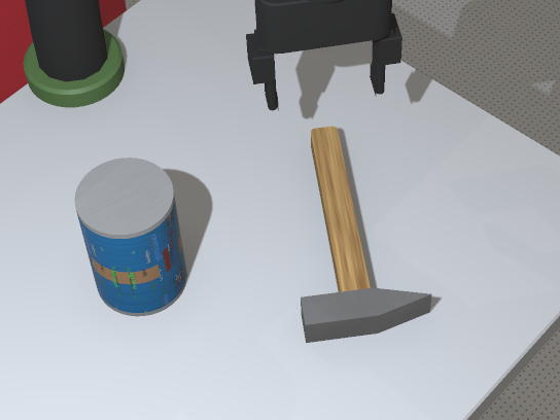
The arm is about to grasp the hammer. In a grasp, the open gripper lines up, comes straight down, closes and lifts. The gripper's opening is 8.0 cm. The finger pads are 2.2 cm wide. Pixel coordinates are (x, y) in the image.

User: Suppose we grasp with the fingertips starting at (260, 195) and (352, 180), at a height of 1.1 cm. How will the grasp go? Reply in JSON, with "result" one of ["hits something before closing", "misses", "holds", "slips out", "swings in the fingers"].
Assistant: {"result": "swings in the fingers"}
